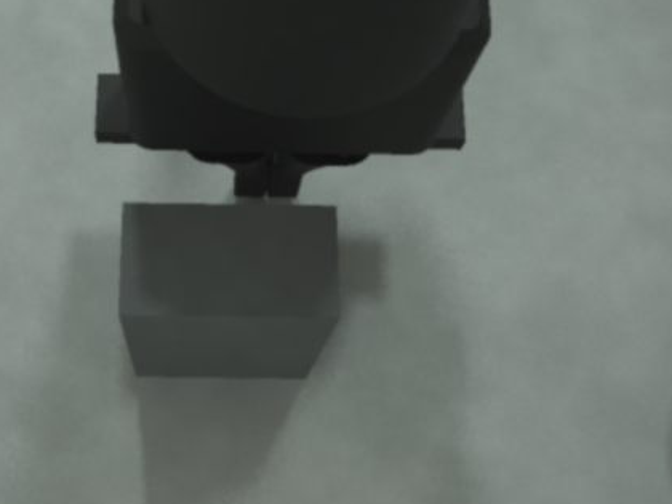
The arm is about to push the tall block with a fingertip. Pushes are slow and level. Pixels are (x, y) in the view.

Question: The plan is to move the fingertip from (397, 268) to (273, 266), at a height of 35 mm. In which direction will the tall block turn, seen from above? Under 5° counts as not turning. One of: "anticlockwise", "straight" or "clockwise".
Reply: anticlockwise
